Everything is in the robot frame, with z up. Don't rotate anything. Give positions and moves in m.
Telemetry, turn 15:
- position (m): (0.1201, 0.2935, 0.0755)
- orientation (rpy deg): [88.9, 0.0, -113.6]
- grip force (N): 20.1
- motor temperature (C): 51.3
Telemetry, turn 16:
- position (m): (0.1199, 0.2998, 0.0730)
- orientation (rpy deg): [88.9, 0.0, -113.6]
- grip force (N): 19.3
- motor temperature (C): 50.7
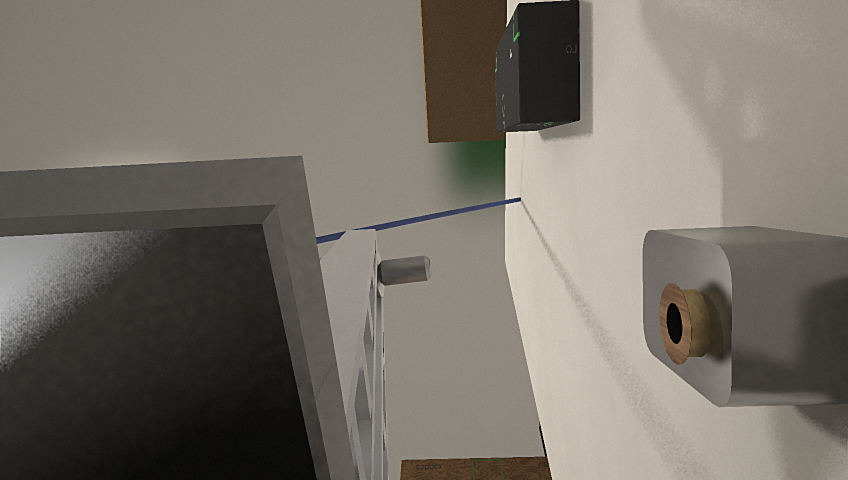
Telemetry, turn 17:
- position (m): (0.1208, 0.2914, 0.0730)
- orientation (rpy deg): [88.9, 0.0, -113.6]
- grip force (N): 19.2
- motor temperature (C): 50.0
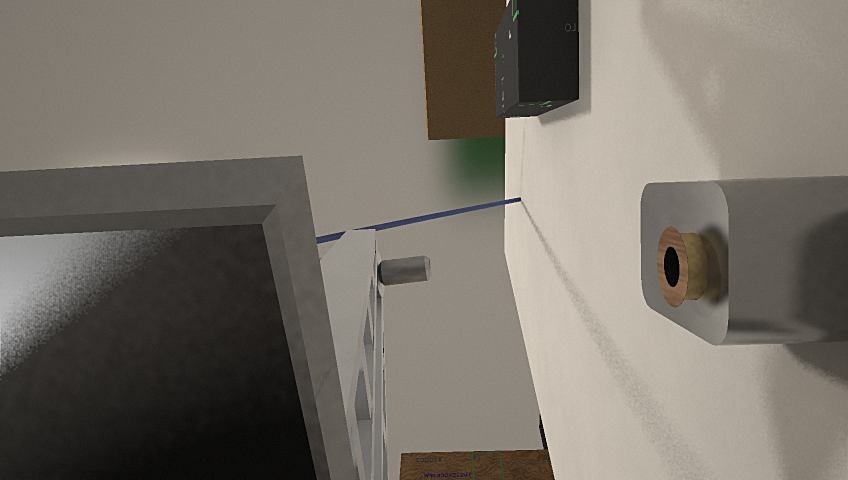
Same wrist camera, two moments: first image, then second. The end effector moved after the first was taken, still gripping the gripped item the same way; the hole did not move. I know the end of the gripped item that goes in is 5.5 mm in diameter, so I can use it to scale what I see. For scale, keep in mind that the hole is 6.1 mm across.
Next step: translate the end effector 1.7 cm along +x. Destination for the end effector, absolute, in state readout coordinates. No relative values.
(0.1378, 0.2914, 0.0730)
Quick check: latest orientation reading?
[88.9, 0.0, -113.6]
